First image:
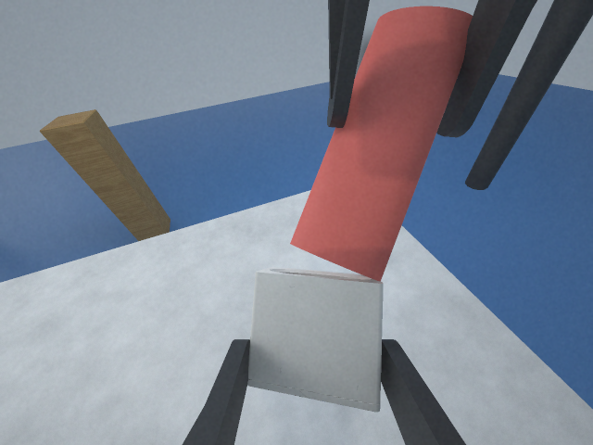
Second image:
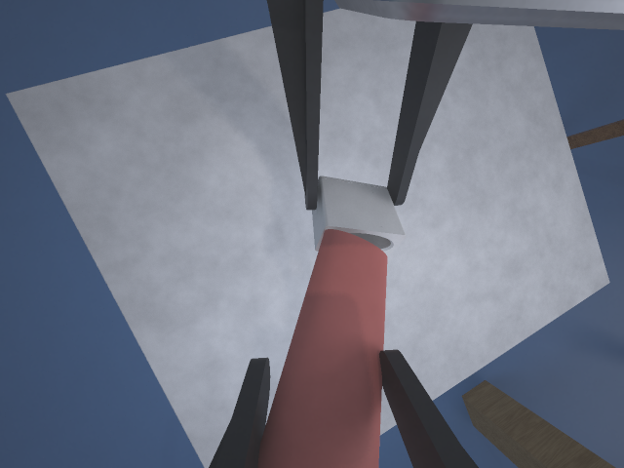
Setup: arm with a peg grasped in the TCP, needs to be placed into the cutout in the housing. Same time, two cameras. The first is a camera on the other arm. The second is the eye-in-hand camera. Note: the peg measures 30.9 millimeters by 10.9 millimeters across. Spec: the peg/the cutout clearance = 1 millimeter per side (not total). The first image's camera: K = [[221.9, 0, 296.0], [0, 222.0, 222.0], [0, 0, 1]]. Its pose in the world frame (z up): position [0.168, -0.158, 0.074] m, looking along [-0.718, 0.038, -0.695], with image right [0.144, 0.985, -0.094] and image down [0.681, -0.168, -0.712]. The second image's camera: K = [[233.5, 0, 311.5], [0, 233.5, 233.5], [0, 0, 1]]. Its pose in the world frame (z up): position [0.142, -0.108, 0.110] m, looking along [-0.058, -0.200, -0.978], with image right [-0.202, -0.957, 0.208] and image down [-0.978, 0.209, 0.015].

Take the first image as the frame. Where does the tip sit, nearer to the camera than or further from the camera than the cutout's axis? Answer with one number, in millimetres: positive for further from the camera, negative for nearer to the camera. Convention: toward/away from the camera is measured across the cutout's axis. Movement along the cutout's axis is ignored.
-4.7
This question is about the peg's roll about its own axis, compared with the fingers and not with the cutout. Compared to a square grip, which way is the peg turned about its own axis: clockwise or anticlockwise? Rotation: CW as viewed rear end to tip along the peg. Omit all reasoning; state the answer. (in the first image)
clockwise
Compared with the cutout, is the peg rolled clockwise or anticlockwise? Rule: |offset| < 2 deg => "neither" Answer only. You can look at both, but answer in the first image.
clockwise
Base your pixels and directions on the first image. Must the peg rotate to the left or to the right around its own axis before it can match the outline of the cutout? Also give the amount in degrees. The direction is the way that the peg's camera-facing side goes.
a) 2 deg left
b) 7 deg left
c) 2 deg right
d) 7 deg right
d
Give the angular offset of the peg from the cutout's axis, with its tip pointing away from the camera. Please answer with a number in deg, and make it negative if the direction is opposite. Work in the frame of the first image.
1
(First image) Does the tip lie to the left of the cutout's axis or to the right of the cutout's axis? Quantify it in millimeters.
right, 4.3 mm
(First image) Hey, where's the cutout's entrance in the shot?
(318, 273)
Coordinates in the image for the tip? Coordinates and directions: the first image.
(332, 261)
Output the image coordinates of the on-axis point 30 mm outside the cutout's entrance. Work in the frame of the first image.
(323, 188)
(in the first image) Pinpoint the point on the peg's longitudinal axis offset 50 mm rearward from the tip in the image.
(387, 118)
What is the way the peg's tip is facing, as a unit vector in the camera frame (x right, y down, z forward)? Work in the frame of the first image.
[-0.37, 0.93, -0.03]
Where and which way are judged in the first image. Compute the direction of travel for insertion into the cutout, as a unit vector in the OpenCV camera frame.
[-0.06, 0.99, -0.10]
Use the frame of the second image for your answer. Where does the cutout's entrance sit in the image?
(359, 243)
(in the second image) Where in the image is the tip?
(356, 245)
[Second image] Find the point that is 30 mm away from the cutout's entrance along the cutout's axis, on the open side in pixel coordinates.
(373, 305)
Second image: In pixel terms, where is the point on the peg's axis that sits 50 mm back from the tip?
(335, 370)
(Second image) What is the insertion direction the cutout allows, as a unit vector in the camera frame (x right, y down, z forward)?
[-0.06, -0.78, 0.63]
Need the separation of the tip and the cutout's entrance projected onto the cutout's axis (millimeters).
4.9 mm
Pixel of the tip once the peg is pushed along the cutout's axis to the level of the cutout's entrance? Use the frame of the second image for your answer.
(354, 236)
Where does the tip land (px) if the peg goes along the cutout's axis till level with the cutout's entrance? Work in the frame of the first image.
(331, 276)
